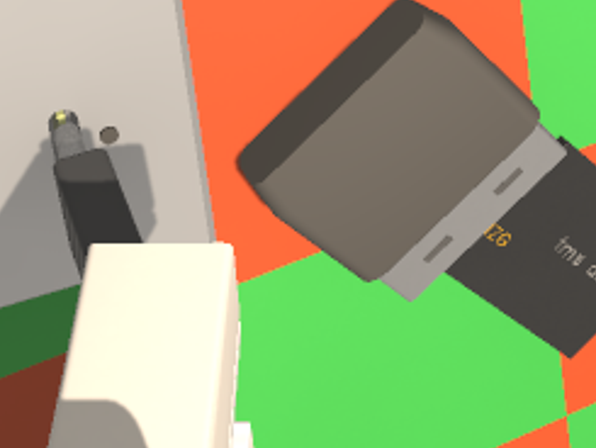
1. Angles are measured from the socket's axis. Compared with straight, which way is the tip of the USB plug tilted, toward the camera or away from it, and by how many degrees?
Toward the camera, 10.4°
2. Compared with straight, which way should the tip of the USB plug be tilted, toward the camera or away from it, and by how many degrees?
Away from the camera, 10.4°
